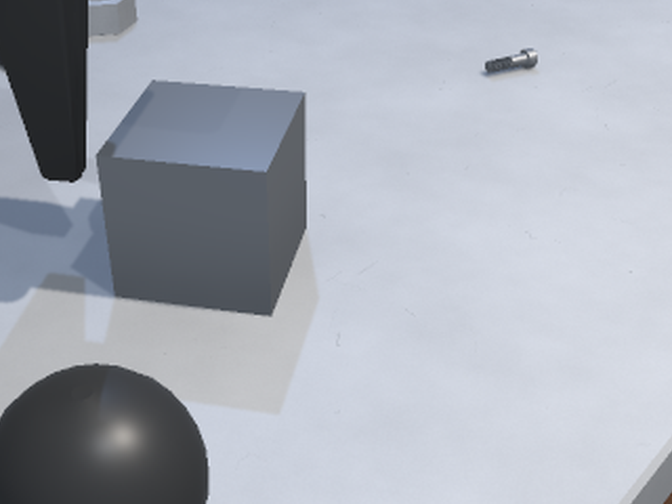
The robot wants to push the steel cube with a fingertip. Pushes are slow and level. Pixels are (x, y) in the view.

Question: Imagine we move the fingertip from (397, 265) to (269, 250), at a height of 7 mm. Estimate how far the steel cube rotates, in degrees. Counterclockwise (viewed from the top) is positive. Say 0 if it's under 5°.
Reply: 0
